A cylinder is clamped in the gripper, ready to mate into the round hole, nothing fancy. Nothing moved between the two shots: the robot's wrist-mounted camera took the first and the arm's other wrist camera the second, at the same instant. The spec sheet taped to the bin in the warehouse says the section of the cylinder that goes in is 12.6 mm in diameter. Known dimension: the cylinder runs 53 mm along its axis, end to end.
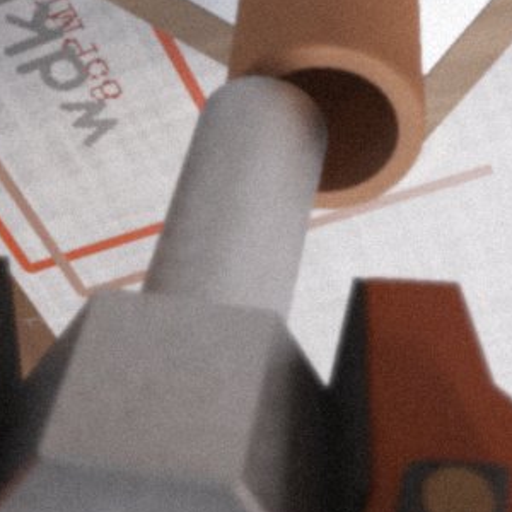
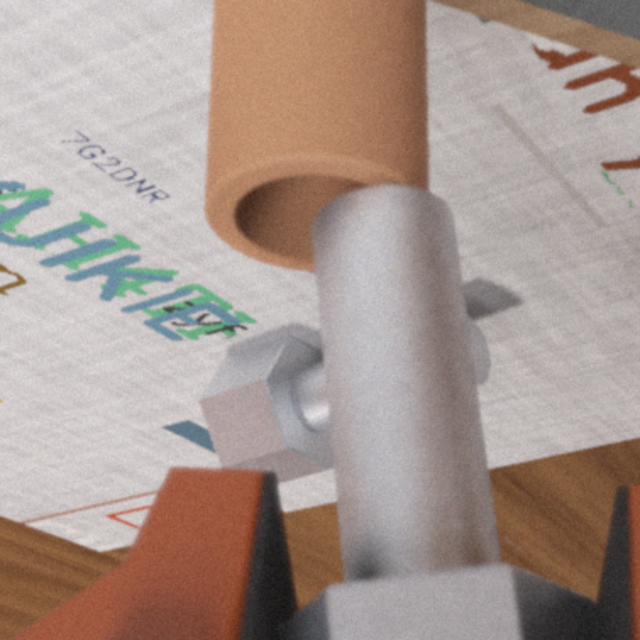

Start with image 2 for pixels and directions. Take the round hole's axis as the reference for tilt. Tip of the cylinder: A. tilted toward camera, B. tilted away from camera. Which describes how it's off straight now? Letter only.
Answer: B

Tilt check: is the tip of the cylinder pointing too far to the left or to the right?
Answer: left

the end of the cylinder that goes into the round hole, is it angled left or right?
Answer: left

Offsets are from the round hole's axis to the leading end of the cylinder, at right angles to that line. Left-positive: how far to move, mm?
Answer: 5.7 mm

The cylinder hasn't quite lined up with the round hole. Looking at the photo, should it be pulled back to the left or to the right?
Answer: It should be pulled back to the left.
